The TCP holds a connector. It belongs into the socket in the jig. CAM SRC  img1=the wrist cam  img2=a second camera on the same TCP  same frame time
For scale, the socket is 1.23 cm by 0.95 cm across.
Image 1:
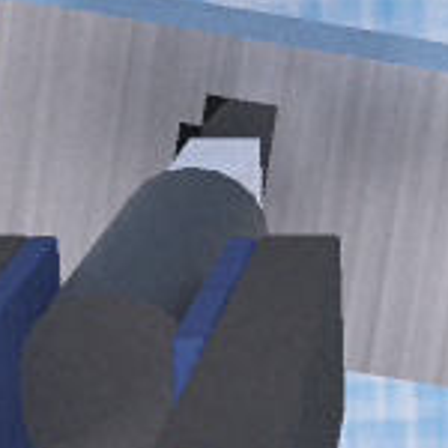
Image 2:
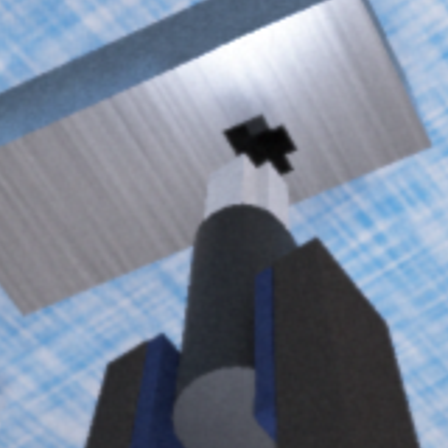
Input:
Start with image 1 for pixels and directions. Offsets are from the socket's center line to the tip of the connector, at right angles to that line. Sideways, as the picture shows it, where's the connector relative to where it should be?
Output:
Too far right

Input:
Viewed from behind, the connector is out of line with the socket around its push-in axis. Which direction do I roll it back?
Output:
Clockwise

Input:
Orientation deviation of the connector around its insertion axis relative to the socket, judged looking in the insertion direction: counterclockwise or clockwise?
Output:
counterclockwise

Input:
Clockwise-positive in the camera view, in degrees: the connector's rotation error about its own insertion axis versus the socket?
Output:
-10°

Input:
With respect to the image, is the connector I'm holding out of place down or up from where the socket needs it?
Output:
down

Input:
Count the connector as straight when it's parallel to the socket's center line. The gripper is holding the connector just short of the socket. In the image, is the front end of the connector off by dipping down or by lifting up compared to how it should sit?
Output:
up

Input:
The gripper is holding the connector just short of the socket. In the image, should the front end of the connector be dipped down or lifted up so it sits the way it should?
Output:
down
